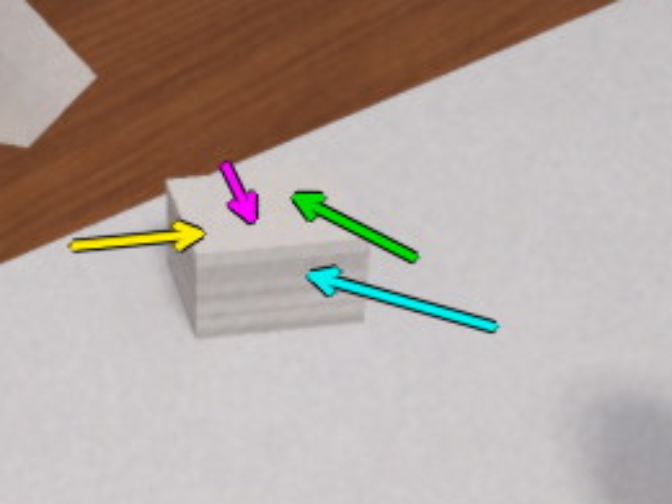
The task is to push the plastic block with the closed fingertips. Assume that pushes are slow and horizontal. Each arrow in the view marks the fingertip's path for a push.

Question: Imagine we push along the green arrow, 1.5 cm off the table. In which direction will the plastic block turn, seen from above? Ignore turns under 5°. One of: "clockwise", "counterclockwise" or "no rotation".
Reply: counterclockwise
